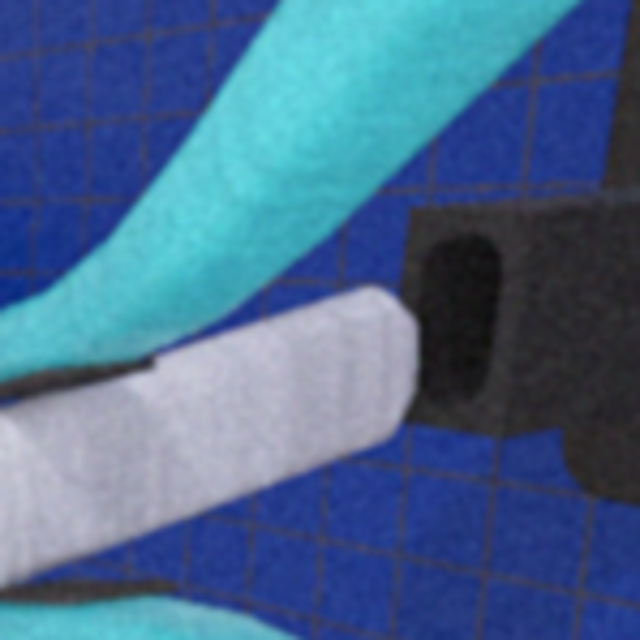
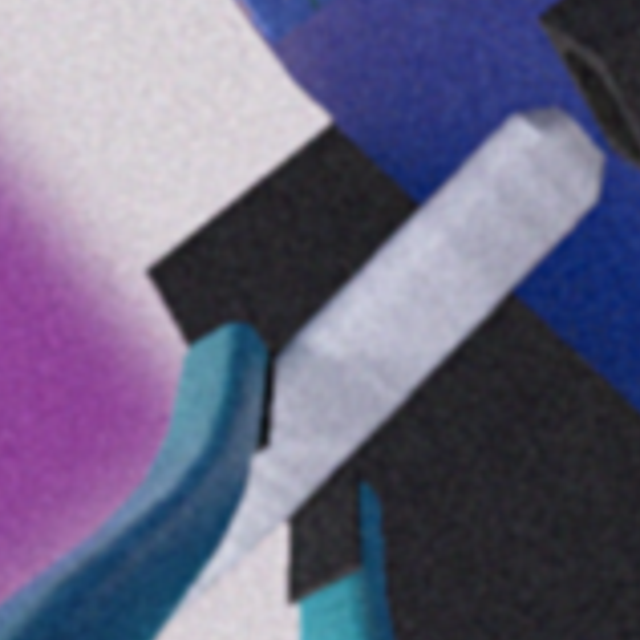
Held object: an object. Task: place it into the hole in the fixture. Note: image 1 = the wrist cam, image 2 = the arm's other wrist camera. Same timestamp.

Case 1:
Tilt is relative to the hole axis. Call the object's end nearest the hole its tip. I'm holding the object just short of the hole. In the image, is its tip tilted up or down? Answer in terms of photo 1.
Up
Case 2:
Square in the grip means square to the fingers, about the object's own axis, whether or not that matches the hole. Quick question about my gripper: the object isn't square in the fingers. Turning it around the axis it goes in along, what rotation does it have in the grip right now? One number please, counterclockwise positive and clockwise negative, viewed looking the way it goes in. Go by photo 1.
-17°
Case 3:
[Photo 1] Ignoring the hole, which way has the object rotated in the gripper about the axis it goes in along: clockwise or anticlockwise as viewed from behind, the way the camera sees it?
clockwise
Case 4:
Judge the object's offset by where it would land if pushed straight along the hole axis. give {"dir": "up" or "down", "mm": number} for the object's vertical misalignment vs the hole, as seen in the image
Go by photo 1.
{"dir": "down", "mm": 2.7}
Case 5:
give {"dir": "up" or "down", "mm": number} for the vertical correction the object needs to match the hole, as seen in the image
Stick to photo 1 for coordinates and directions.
{"dir": "up", "mm": 2.7}
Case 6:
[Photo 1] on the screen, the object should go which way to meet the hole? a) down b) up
b
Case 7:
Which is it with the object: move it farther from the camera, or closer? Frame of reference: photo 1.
Move it closer to the camera, 4.3 mm.
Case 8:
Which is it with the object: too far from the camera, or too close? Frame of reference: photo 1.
Too far from the camera, 4.3 mm.
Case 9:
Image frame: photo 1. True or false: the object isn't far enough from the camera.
False
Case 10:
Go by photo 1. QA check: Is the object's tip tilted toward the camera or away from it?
The tip is tilted 2° toward the camera.
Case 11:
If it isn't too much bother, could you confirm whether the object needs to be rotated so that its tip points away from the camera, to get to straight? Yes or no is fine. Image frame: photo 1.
Yes
